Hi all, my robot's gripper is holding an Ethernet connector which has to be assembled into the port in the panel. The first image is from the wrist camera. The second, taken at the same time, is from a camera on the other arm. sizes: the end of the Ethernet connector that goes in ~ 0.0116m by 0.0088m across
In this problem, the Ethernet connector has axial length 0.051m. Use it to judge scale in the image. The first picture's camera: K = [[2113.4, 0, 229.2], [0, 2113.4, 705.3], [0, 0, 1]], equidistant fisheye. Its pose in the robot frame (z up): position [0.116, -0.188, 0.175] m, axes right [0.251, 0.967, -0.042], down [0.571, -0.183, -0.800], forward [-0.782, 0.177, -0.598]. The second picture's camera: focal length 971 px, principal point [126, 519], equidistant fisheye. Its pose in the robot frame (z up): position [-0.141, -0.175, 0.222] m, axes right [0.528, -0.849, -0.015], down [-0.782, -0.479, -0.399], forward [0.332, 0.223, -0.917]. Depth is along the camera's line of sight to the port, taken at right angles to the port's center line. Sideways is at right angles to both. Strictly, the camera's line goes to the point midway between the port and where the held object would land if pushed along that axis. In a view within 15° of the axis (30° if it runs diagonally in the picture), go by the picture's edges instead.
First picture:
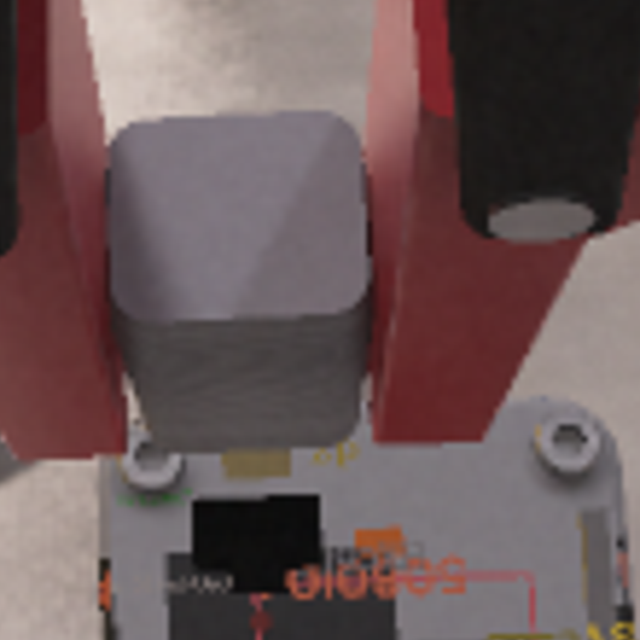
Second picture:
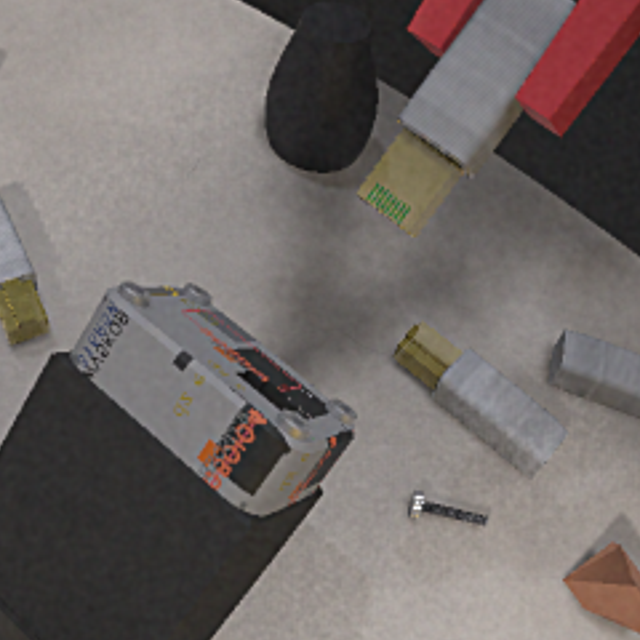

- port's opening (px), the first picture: [256, 533]
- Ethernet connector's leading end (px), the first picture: [254, 409]
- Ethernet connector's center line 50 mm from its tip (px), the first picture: [237, 218]
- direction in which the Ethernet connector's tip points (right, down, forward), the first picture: [0.03, 0.07, 1.00]
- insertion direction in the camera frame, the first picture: [0.02, 0.17, 0.99]
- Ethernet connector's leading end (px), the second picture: [385, 216]
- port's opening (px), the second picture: [267, 391]
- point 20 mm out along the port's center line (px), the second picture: [326, 305]
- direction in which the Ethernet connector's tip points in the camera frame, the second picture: [-0.54, 0.74, 0.40]
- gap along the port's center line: 39.4 mm
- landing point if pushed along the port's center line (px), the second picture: [267, 391]
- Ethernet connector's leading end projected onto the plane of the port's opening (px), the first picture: [258, 534]
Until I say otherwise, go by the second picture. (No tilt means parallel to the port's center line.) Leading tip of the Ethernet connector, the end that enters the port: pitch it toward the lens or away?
Away
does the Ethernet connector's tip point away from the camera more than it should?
no
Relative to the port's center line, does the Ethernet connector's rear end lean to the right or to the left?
right
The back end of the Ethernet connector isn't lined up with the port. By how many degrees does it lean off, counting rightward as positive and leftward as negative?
+2°
